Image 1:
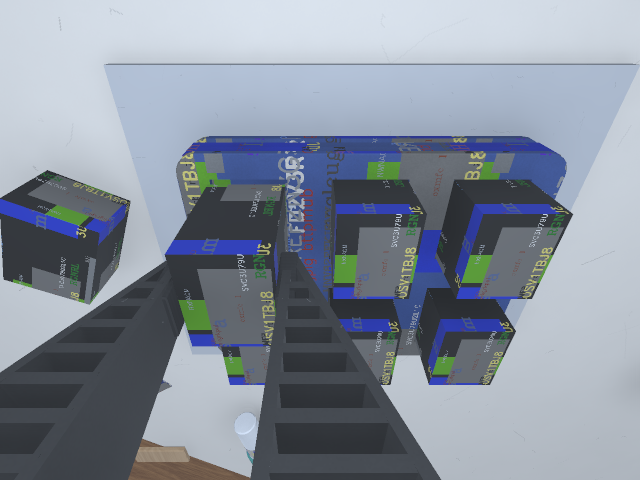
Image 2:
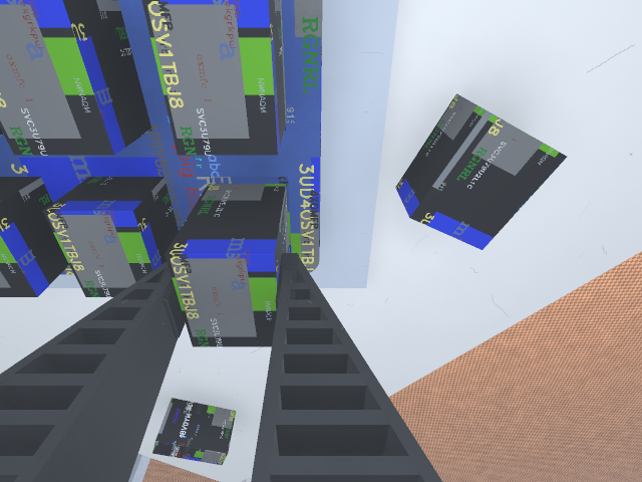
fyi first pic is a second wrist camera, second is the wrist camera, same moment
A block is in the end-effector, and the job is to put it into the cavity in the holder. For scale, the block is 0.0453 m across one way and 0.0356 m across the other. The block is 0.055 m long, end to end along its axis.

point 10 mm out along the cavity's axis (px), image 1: (250, 232)
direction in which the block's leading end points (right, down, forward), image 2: [0.00, -0.56, 0.83]
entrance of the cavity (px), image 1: (253, 222)
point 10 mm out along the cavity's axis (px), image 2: (250, 230)
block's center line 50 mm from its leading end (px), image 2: (232, 295)
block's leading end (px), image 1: (251, 226)
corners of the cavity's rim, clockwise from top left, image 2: (209, 176), (287, 176), (291, 257), (223, 257)
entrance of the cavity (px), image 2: (253, 220)
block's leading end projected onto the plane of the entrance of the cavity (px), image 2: (253, 221)
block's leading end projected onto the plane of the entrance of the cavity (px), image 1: (253, 221)
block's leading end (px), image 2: (252, 226)
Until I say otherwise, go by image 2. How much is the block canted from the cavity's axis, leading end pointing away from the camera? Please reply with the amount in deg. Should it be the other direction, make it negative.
0
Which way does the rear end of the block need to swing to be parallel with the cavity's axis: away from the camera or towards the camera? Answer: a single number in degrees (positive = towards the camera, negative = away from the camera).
0
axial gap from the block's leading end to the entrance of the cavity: 5 mm
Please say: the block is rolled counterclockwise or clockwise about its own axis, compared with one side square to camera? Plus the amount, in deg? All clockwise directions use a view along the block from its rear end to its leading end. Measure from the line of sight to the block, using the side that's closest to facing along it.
counterclockwise, 19 degrees
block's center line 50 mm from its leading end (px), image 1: (231, 295)
